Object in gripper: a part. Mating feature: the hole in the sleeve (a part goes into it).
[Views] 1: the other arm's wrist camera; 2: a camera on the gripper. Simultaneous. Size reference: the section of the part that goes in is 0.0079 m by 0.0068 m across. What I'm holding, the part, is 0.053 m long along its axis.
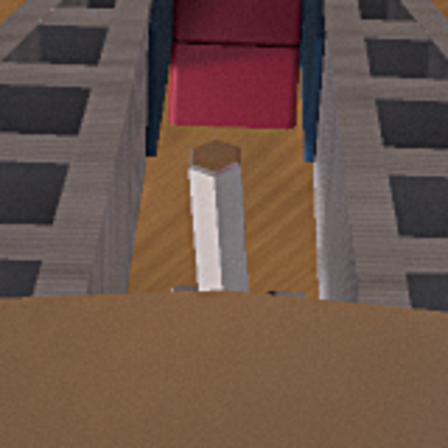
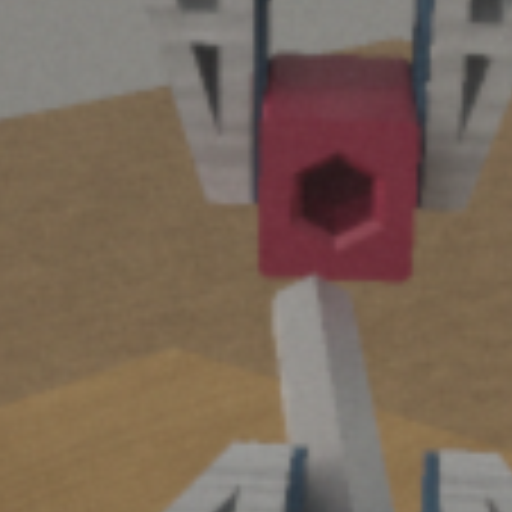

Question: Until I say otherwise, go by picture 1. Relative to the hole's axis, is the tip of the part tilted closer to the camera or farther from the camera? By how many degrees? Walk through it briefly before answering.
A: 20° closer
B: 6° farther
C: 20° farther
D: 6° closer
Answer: Tip at [215, 155]
20 mm back along its center line: [223, 274]
If it were straight, that would be at [208, 285]
The difference has a component of 10.3 px farther from the camera
At about 4.7 px/mm, that's 10.3 / 4.7 = 2.2 mm
Its rear end leans asin(2.2 / 20) = 6° that way, so its tip points closer to the camera
Answer: D

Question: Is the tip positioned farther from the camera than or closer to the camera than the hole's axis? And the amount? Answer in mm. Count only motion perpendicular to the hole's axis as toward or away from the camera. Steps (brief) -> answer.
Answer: Picture 1: tip at [215, 155], hole at [234, 93]
Picture 2: tip at [311, 309], hole at [337, 201]
Let g be the gap along the axis, d the offset away from picture 1's camera, and s the offset to the right in picture 1
s ≈ -2.1 mm
In picture 1 it looks 8.1 mm out along the axis: 0.88 g - 0.47 d = 8.1
In picture 2 it looks 9.9 mm out along the axis: 0.34 g + 0.94 d + 0.04 s = 9.9
Solving: g = 12.5 mm, d = 6.1 mm
Answer: farther, 6.1 mm

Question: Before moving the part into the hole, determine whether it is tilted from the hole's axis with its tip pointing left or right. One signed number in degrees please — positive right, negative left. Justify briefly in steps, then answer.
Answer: Tip at [215, 155]
20 mm back along its center line: [223, 274]
If it were straight, that would be at [208, 285]
The difference has a component of 14.2 px right
At about 7.2 px/mm, that's 14.2 / 7.2 = 2.0 mm
Its rear end leans asin(2.0 / 20) = 6° that way, so its tip points left
Answer: -6

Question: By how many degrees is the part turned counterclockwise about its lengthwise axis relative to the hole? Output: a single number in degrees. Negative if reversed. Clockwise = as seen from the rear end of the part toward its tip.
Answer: 0

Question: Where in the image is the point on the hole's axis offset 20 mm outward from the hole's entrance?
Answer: [226, 233]

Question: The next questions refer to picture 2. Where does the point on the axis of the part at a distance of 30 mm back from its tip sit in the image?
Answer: [342, 503]

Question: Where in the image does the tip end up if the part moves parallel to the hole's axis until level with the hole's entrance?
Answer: [313, 259]

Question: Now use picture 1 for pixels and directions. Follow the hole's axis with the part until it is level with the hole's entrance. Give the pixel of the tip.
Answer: [219, 70]

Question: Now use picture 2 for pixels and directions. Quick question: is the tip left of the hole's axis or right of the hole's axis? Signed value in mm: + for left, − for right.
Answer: 2.2

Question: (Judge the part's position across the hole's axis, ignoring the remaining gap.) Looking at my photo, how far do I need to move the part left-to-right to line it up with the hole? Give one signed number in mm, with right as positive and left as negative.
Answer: +2.2 mm
